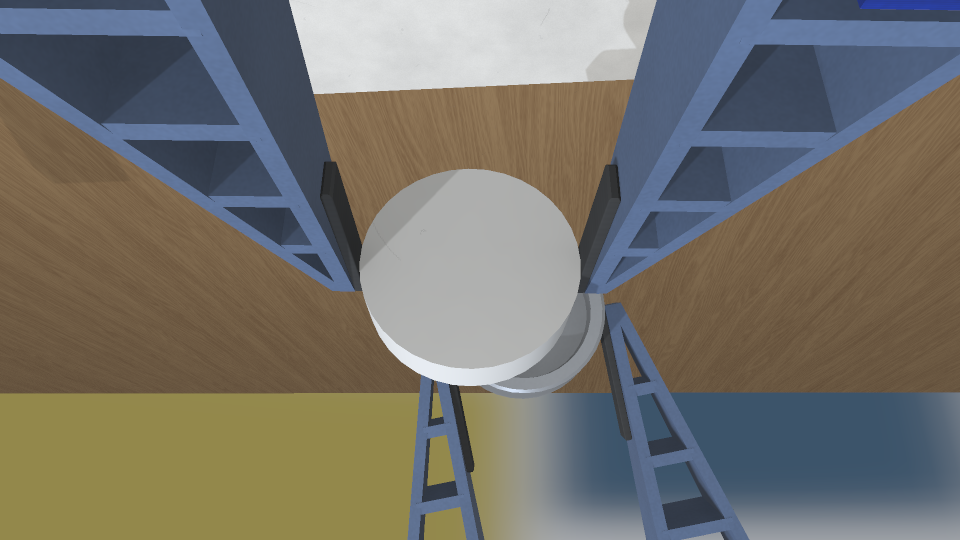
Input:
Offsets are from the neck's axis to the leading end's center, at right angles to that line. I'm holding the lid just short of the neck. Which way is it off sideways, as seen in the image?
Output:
Left.
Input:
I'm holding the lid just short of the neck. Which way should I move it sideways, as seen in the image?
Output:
Right.
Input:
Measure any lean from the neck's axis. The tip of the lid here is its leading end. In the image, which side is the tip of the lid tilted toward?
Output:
Left
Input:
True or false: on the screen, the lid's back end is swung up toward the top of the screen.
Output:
True
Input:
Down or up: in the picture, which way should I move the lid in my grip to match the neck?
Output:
down
